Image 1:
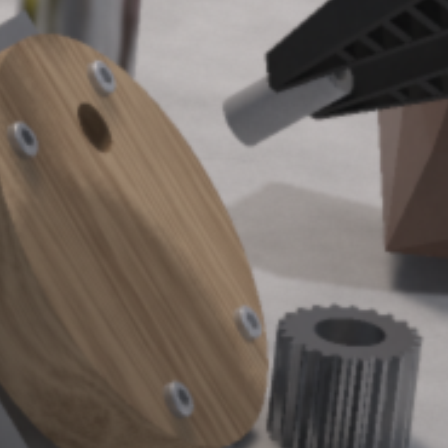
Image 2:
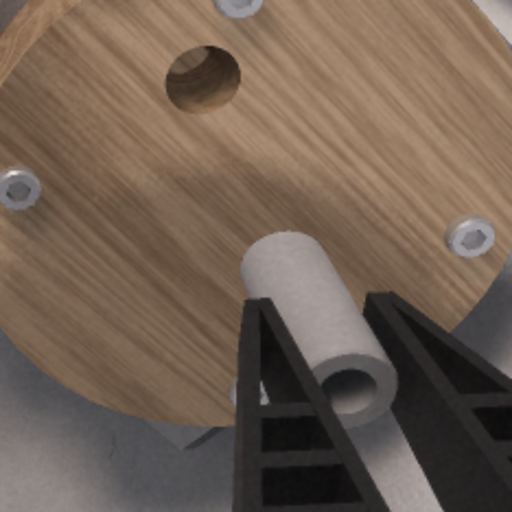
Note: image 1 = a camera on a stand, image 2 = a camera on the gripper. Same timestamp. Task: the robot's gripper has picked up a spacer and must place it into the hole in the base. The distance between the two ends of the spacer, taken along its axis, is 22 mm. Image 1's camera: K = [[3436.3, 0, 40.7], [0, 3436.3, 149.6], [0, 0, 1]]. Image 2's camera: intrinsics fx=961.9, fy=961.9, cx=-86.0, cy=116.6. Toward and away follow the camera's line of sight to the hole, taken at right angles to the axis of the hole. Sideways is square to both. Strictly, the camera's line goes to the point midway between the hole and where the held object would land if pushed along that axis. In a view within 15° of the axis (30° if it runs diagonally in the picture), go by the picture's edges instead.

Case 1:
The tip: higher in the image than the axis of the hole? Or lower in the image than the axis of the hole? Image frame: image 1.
Lower

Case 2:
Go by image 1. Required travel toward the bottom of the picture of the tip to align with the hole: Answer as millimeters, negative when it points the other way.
-12

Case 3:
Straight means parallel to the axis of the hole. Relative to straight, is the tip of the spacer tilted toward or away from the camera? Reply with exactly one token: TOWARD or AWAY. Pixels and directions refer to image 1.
AWAY

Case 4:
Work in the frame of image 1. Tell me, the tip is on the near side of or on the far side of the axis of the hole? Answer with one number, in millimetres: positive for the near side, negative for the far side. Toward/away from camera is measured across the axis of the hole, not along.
5
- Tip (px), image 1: (239, 122)
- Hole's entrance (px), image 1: (94, 127)
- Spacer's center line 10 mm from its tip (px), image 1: (283, 97)
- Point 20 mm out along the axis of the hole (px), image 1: (181, 80)
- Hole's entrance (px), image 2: (202, 80)
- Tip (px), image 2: (283, 267)
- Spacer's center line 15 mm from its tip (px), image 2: (324, 347)
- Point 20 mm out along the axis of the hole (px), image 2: (243, 142)
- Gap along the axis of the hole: 29 mm
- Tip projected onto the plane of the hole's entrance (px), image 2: (219, 158)
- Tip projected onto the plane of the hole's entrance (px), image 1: (114, 189)
